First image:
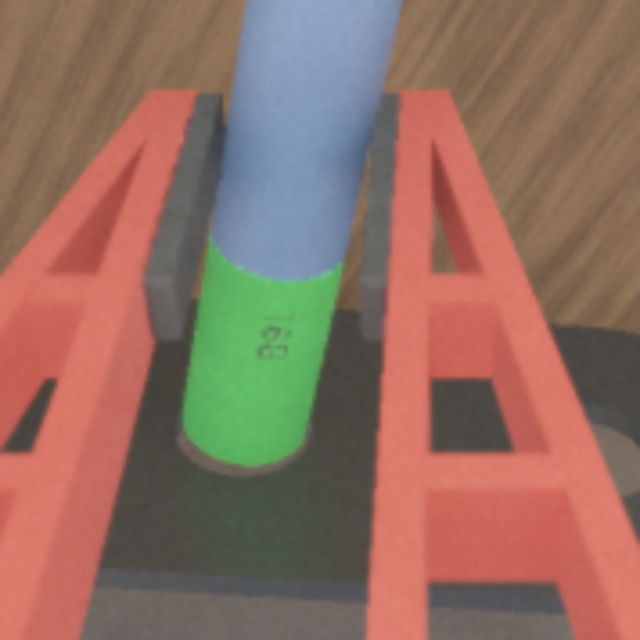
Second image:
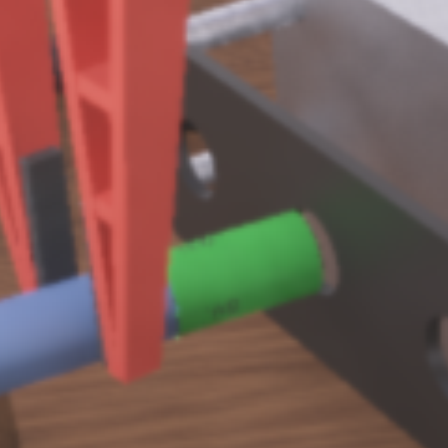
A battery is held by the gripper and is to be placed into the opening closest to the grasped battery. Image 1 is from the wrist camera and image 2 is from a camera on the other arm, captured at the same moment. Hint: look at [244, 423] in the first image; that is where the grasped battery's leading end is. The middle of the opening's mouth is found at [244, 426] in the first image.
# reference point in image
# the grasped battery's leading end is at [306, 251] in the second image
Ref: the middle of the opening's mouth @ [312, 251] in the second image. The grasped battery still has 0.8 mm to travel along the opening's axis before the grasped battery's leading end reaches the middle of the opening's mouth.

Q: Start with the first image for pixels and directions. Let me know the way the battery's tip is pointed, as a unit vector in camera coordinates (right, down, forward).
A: [-0.22, 0.82, 0.53]
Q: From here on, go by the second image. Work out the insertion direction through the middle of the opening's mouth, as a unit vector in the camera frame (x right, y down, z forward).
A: [0.82, -0.37, 0.43]
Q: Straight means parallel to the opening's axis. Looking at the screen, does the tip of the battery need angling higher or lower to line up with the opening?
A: Higher
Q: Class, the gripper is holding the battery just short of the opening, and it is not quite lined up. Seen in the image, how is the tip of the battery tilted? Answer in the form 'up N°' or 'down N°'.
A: down 4°
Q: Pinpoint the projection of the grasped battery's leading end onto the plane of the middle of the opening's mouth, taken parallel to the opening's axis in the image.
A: [311, 249]
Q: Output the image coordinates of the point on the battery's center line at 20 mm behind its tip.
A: [158, 297]
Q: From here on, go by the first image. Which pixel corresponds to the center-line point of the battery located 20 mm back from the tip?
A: [280, 234]
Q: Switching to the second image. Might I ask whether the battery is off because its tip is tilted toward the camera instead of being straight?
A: Yes
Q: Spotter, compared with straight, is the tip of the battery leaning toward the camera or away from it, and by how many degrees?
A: Toward the camera, 6°
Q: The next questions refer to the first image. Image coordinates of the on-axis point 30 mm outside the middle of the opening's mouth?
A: [247, 126]
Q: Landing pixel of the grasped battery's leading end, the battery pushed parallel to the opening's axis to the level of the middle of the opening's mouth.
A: [244, 429]
